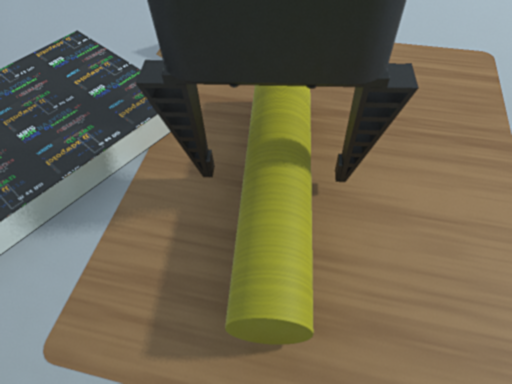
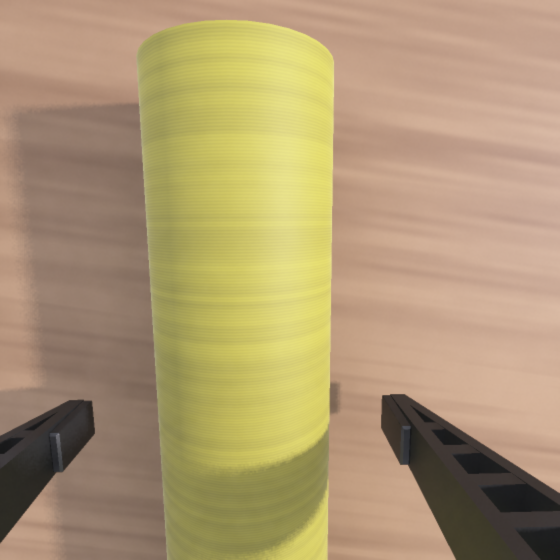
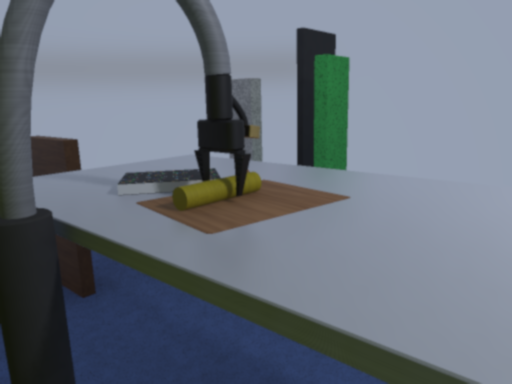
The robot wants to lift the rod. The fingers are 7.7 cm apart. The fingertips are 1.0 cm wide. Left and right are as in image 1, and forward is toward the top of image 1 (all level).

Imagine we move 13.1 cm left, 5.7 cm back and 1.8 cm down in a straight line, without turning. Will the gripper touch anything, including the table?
Yes
